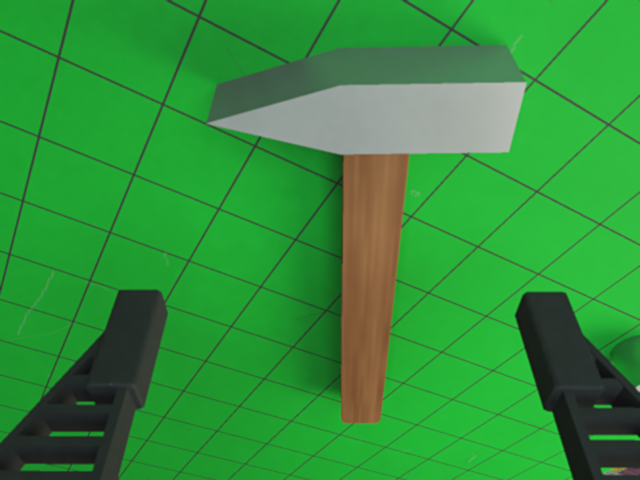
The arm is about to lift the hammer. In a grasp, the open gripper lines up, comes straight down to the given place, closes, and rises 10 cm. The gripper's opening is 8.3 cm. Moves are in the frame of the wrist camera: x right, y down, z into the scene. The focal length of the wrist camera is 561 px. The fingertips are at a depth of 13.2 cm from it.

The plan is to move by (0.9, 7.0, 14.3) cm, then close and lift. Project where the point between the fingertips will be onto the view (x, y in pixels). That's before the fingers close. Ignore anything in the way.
(349, 412)

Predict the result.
The fingers miss it, and close on air.
